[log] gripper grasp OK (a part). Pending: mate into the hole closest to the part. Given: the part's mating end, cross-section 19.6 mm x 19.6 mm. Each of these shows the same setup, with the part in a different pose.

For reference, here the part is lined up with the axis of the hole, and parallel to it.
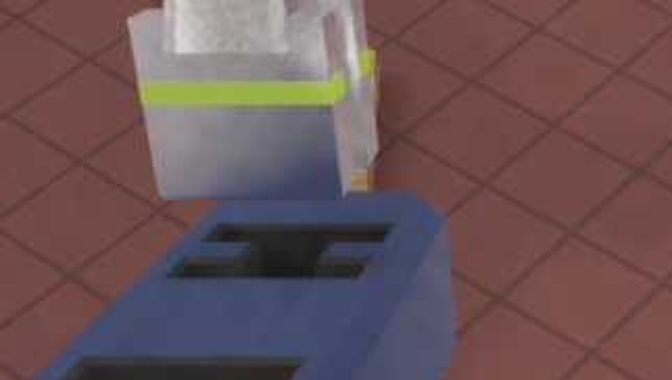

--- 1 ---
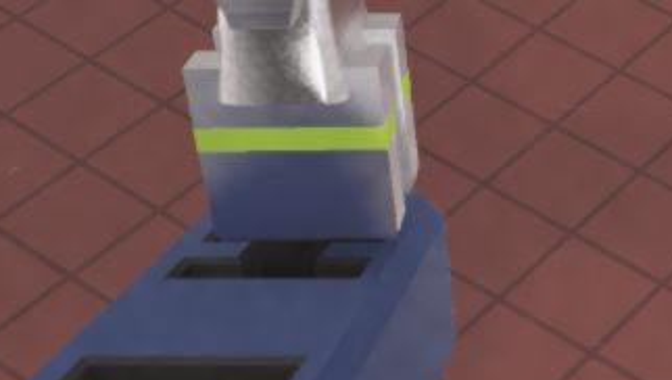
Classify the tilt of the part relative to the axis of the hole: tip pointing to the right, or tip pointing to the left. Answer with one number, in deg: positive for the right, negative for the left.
1.5

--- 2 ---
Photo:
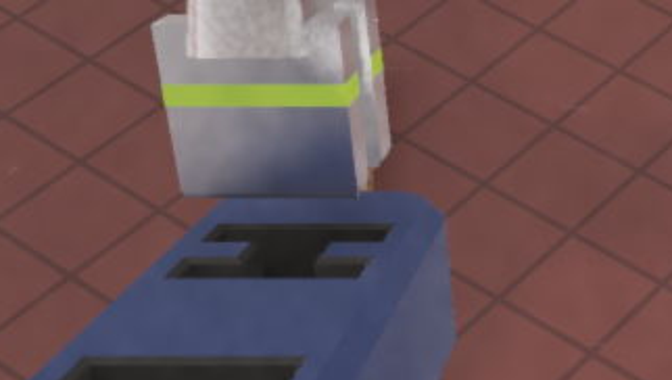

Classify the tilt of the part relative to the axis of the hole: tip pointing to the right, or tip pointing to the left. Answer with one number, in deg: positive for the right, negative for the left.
0.4

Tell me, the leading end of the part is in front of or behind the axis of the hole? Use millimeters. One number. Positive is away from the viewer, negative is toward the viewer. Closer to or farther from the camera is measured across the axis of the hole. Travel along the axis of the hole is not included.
6.2

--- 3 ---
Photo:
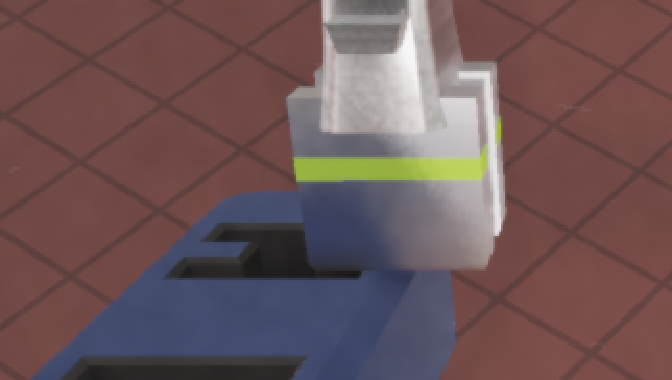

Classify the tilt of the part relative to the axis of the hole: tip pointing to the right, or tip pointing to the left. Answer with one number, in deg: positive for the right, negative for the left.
0.0

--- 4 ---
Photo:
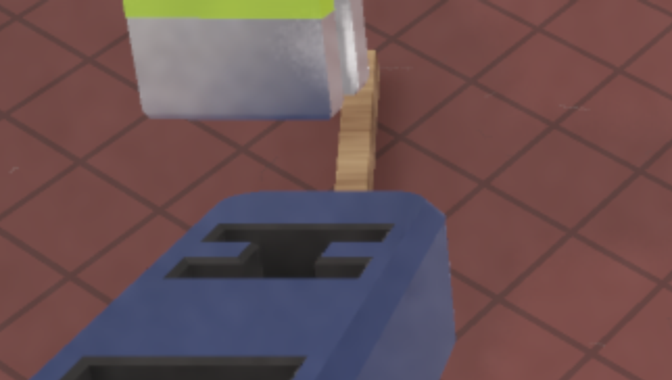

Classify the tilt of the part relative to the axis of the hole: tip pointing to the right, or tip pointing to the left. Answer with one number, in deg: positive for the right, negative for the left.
-0.4

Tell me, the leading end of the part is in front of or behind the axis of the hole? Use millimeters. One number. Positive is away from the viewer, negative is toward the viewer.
0.1

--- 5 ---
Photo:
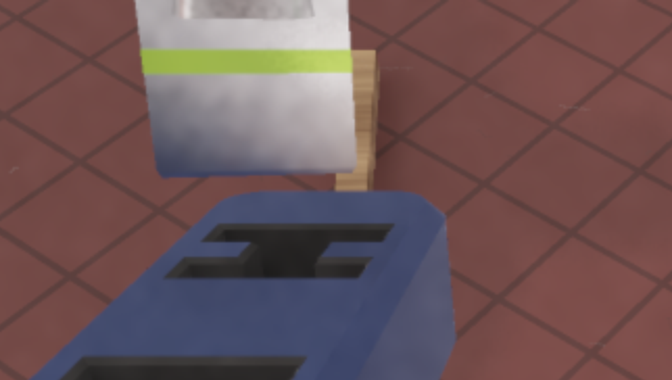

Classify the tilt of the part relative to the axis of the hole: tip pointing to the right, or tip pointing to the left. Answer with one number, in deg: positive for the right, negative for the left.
-3.0

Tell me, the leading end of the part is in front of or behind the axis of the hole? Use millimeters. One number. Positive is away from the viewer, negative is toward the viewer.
-6.5

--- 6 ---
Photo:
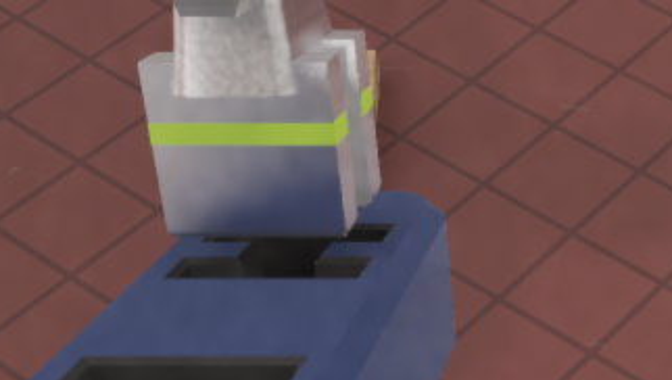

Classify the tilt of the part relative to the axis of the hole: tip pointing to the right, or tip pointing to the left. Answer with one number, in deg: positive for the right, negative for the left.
0.0

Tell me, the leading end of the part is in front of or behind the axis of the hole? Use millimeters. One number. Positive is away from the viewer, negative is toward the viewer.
2.7

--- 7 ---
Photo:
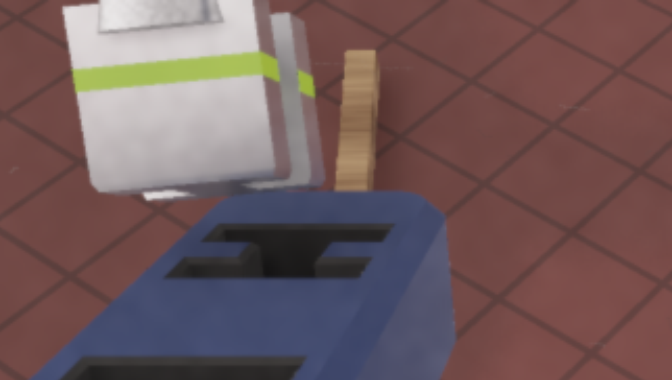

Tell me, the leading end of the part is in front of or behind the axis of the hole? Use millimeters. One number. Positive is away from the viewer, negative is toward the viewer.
-0.1
